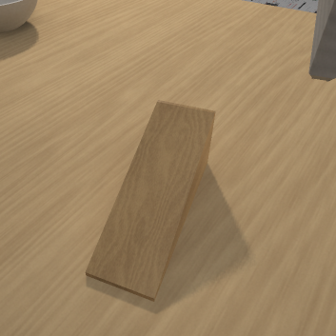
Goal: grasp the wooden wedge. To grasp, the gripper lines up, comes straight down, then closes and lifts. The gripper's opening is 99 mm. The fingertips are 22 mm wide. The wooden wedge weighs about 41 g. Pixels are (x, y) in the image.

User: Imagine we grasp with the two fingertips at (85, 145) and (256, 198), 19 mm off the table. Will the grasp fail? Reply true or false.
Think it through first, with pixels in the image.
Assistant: Way in: clear.
The fingers overlap it by 12 mm from their tips.
Width at the pads: 34 mm
Once gripped, the pads press on it head-on.
Weight: about 41 g
Center of mass: (165, 176), 1 mm horizontally from the middle of where it's gripped
The pads can hold that.
Answer: false
